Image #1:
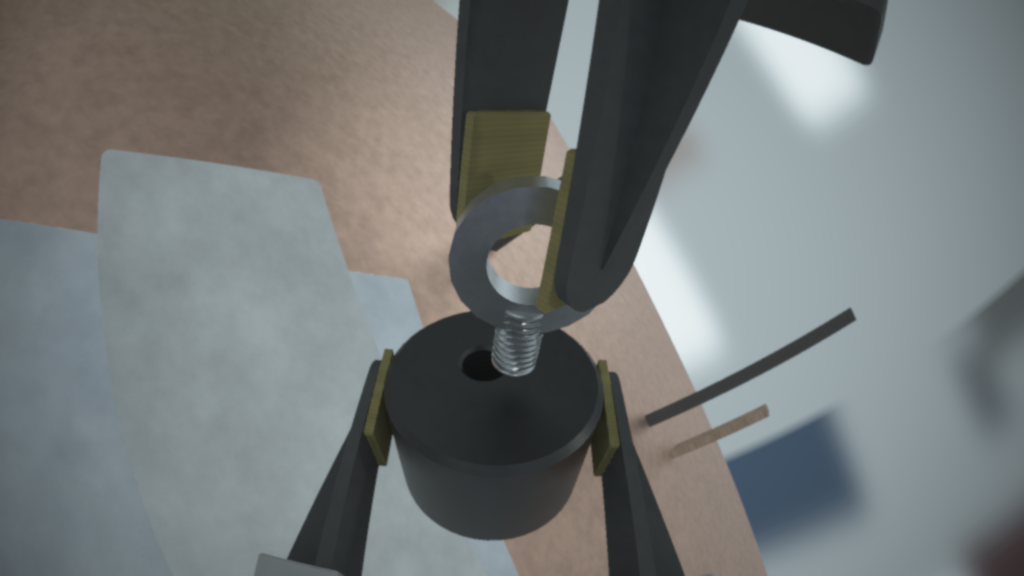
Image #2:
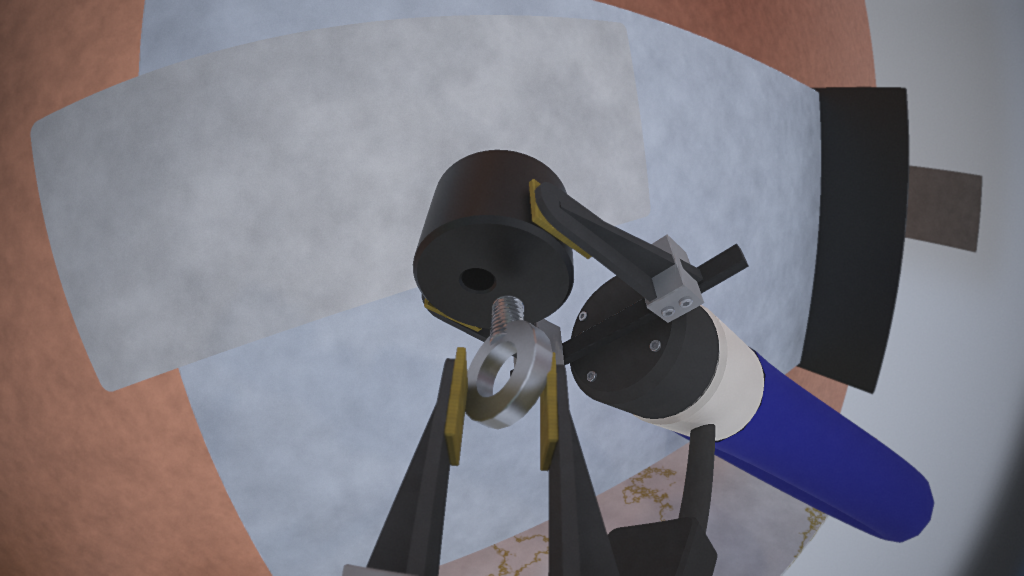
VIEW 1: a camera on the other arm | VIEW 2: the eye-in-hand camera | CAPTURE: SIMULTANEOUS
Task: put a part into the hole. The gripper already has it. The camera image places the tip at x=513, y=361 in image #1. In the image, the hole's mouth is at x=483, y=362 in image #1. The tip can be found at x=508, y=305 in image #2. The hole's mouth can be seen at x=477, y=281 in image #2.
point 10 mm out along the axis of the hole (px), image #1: x=484, y=333
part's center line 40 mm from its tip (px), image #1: x=545, y=188
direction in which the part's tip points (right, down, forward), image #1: [-0.14, 0.83, 0.54]
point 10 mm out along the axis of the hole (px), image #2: x=474, y=304
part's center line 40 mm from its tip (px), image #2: x=501, y=417
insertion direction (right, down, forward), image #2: [0.05, -0.74, 0.67]
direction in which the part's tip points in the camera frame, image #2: [0.04, -0.68, 0.73]
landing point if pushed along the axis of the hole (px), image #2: x=509, y=283
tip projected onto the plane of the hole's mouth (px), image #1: x=510, y=389

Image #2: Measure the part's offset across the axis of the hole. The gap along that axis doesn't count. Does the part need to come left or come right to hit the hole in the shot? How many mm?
Left, 11 mm

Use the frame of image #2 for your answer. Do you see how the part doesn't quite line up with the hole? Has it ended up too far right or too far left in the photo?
It's ended up too far right.

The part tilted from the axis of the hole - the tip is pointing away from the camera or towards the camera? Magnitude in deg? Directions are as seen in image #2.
away, 5 deg

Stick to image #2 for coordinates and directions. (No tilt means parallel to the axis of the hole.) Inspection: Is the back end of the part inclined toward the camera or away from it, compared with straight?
The back end is inclined 5° toward the camera.

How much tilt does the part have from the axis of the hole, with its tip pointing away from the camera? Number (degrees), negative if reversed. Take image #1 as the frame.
-3
